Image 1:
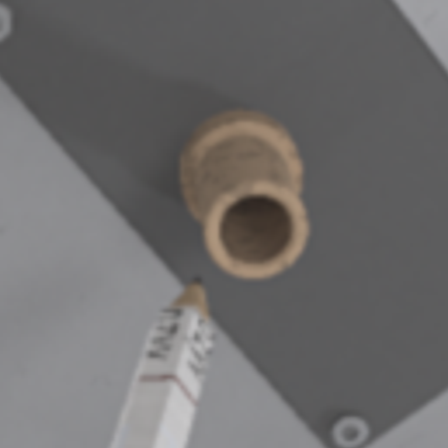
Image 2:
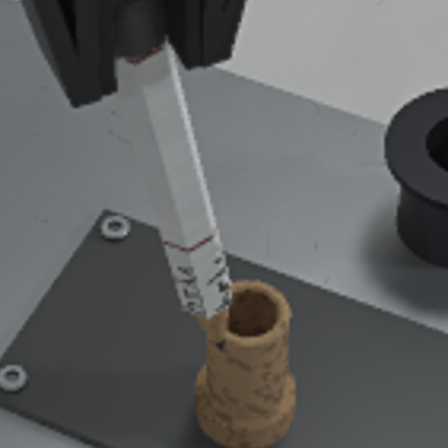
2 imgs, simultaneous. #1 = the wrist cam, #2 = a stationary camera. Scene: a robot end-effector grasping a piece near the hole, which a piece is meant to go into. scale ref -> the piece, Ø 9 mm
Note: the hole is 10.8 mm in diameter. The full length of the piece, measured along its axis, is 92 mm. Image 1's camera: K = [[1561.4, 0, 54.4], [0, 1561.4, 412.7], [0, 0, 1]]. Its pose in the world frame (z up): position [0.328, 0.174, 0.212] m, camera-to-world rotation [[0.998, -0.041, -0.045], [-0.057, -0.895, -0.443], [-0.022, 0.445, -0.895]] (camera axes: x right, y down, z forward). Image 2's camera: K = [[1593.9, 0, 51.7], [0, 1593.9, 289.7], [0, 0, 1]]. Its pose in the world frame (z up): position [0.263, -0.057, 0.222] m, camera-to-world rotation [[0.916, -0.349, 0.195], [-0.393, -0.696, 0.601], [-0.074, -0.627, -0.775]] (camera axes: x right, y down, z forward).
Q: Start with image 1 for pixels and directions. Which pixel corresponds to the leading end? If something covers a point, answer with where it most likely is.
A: (198,279)

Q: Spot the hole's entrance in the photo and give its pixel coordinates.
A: (255,231)

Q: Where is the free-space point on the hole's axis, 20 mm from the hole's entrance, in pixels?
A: (270,282)

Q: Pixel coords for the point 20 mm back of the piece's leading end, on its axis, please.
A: (179,340)

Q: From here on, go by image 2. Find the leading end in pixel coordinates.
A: (221,348)

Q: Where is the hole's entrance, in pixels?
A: (247,311)

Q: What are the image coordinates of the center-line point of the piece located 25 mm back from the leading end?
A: (200,271)

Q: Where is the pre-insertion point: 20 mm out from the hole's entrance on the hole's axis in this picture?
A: (250,237)

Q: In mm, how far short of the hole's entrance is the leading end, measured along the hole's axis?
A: 2 mm

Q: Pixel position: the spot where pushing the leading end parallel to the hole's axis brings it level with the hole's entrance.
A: (221,354)

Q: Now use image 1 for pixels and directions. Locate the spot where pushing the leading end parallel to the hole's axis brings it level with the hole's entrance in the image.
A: (197,275)

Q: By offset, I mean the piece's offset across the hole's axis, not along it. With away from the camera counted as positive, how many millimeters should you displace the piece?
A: -5 mm

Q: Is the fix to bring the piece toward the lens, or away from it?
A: Toward the lens, 5 mm.

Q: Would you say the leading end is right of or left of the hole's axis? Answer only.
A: left

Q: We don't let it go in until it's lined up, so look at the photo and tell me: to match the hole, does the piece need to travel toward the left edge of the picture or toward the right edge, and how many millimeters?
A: Toward the right edge, 10 mm
